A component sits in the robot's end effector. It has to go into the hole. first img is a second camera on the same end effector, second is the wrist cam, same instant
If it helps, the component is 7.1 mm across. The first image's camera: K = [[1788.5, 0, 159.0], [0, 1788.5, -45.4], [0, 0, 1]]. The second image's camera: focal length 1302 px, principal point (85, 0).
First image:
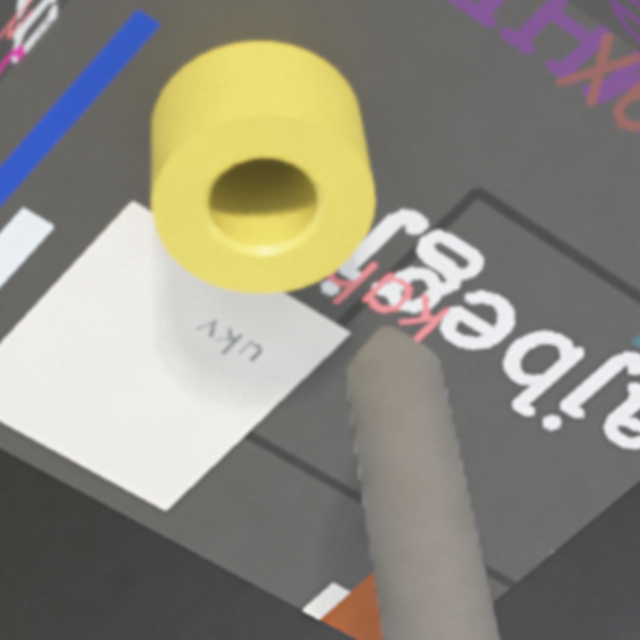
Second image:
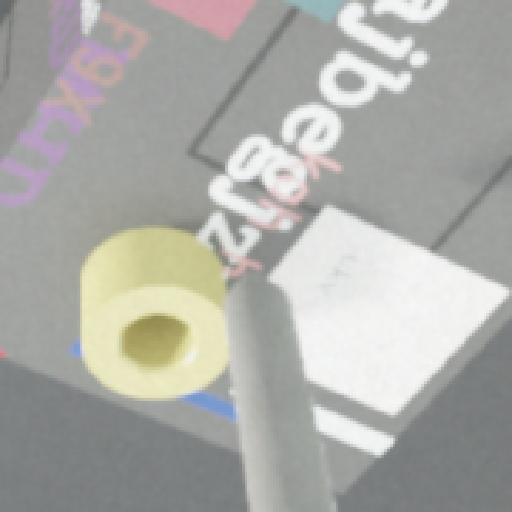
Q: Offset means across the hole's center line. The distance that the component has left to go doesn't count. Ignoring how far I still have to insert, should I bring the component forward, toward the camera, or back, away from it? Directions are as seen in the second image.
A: I should bring it back.
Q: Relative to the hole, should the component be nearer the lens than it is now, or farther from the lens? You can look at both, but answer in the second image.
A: Farther
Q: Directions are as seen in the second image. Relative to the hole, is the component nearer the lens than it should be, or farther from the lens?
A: Nearer
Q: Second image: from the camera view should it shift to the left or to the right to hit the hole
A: to the left
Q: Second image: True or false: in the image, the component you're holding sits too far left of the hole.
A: False
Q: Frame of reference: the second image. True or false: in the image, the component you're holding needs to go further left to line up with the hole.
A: True
